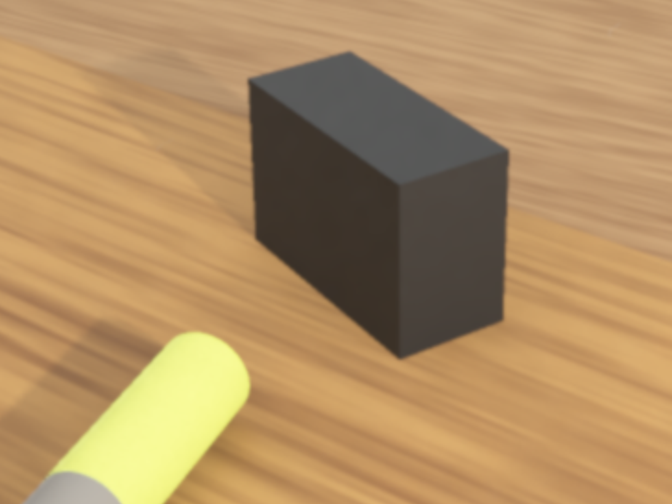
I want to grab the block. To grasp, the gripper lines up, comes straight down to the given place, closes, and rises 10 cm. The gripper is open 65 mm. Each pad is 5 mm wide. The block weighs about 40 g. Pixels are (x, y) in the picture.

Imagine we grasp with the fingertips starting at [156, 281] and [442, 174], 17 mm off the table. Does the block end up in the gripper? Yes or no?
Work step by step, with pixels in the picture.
Way in: clear.
The fingers overlap it by 19 mm from their tips.
Width at the pads: 22 mm
Once gripped, the pads press on it head-on.
Weight: about 40 g
Center of mass: [373, 197], 1 mm horizontally from the middle of where it's gripped
The pads can hold that.
Answer: Yes
